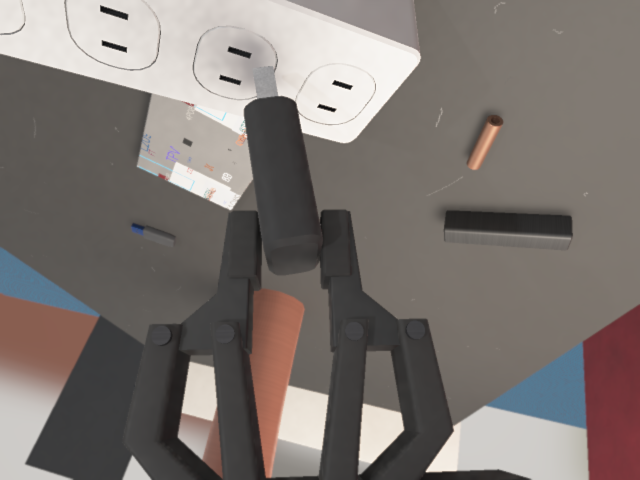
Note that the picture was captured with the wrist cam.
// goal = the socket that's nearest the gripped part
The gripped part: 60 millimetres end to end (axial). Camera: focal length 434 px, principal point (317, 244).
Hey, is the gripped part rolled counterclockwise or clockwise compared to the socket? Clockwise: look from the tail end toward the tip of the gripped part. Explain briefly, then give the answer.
Across its tip, its midline runs from (254, 83) to (274, 80)
Matched to the socket, that would run from (254, 80) to (273, 83)
So it's rolled about 21° counterclockwise
Final answer: Counterclockwise
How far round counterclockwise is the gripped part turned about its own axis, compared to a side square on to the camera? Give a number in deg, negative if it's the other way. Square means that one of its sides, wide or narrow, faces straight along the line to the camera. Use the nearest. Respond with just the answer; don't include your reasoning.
-2
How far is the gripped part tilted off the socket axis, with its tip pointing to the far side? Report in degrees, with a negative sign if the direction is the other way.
-2
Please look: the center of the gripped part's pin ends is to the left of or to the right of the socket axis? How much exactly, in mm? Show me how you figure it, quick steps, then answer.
Tip at (264, 81), socket at (234, 66)
Gap along the axis ≈ 5.1 mm
Pushed straight in, it lands at (265, 69)
Its miss has a component of 30.5 px right
Scale that way ≈ 3.17 px/mm
Offset = 30.5 / 3.17 = 9.6 mm
Final answer: 9.6 mm right
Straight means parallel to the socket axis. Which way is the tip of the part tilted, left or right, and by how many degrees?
Left, 11 degrees
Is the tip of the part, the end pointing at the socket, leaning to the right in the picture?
No
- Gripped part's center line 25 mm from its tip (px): (275, 149)
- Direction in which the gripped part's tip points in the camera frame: [-0.18, -0.93, 0.31]
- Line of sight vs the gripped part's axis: 51°
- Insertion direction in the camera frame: [0.00, -0.93, 0.38]
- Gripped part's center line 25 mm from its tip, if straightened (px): (260, 147)
